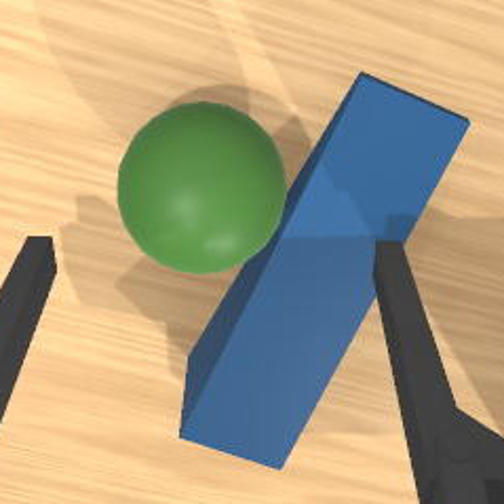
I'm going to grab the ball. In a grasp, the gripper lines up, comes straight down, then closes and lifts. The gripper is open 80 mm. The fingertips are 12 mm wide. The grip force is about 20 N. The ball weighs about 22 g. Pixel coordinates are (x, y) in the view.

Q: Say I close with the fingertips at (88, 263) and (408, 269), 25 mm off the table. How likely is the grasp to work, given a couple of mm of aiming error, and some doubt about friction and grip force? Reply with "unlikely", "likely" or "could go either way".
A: unlikely
